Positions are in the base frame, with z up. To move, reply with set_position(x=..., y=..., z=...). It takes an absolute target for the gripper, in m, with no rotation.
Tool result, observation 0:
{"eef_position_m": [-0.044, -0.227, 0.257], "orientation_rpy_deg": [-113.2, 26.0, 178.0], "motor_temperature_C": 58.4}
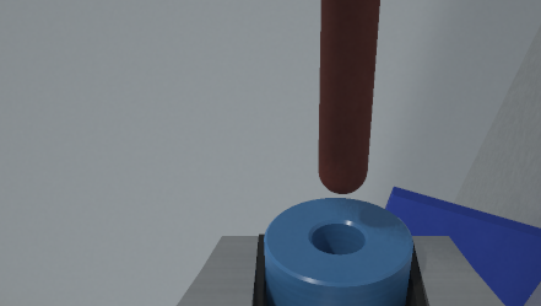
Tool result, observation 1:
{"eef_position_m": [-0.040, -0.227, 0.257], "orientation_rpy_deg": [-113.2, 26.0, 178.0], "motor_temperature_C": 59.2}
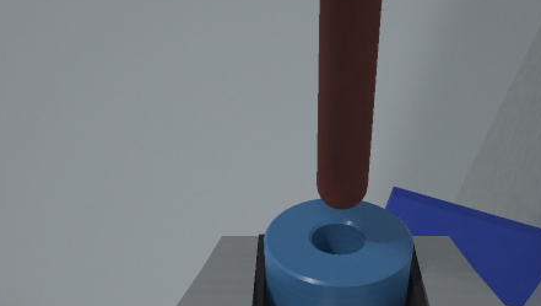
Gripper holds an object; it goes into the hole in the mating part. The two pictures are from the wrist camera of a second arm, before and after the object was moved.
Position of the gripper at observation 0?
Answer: [-0.044, -0.227, 0.257]
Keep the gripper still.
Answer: set_position(x=-0.040, y=-0.227, z=0.257)
